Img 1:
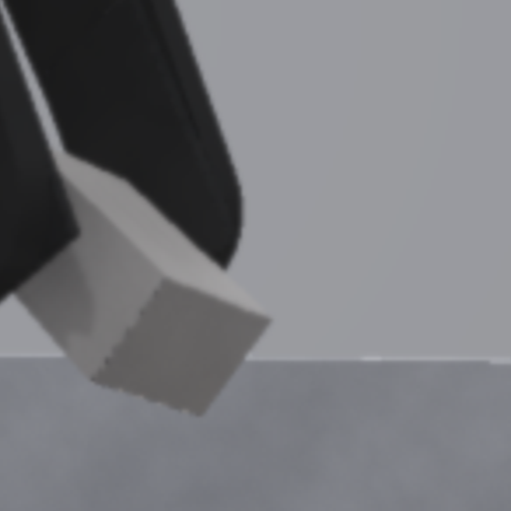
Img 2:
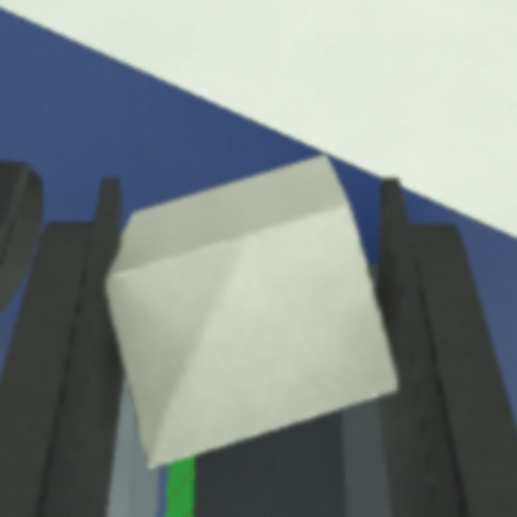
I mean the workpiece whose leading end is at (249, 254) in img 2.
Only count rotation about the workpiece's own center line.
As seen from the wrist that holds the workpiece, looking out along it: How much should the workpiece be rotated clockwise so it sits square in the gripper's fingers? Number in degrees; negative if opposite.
16
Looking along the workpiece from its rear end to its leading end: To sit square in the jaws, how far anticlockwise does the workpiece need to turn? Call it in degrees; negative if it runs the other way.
-16
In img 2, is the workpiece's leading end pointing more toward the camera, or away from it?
Away
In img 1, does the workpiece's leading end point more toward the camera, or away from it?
Toward
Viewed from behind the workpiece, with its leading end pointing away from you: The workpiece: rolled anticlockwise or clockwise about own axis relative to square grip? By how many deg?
Anticlockwise, 16°
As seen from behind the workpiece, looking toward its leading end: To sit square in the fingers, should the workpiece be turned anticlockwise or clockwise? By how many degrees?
Clockwise, 16°
